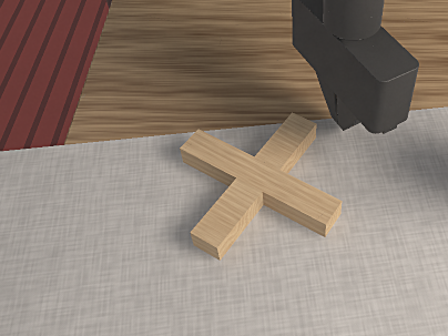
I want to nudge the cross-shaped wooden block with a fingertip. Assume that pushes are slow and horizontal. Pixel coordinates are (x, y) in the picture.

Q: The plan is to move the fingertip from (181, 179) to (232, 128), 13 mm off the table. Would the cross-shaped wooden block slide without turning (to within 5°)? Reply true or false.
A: false
